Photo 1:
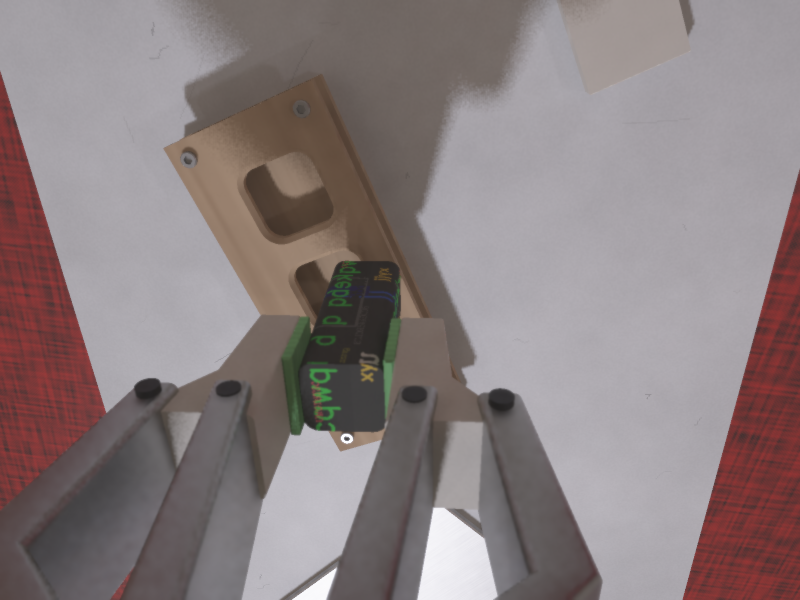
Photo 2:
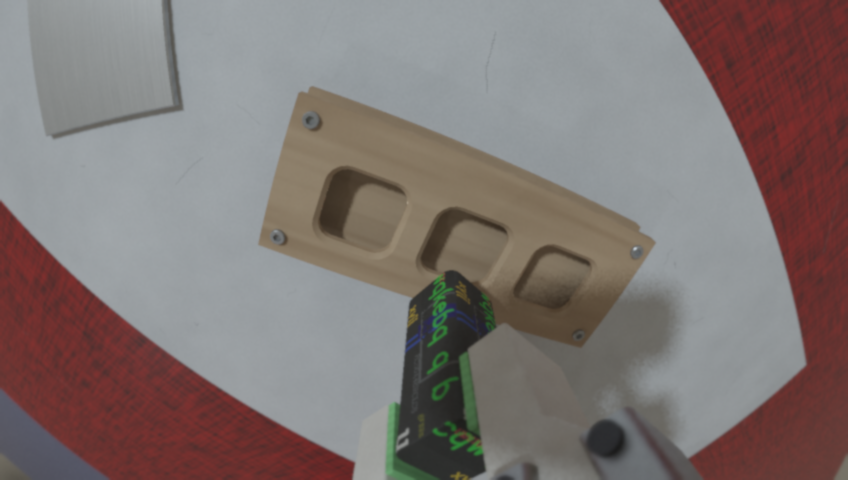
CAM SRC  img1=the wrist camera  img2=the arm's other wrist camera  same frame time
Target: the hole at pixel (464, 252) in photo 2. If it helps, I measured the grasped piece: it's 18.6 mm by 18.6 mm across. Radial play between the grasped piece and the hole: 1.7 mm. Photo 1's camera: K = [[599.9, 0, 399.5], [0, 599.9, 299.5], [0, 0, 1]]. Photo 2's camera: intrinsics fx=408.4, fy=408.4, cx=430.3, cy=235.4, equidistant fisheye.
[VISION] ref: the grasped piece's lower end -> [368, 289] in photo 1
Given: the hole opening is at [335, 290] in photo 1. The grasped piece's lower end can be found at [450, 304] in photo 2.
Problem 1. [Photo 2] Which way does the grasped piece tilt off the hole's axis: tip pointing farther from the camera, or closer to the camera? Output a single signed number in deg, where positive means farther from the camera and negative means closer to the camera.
1
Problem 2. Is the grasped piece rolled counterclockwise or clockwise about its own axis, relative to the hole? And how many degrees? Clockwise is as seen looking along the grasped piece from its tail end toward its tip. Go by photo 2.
clockwise, 22°
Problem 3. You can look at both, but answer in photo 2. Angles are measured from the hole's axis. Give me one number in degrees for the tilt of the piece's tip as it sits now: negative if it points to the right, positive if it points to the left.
-2°
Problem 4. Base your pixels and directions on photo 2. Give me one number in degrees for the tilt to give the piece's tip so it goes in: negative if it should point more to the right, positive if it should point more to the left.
+2°
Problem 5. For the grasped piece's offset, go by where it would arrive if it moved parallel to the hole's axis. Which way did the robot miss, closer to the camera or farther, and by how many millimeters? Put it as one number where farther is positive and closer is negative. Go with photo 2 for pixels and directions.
+10.9 mm
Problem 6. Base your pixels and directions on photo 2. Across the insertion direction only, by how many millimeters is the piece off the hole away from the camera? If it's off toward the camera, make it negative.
+10.9 mm
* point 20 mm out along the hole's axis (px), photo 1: [322, 322]
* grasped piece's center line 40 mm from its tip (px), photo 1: [349, 372]
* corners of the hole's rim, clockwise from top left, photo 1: [287, 271], [352, 247], [382, 309], [319, 331]
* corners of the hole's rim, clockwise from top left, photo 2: [445, 206], [515, 233], [481, 292], [415, 270]
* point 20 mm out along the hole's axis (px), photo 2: [473, 292]
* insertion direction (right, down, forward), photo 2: [-0.03, -0.46, 0.89]
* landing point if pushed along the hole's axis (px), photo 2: [448, 286]
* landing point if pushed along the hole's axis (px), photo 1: [372, 276]
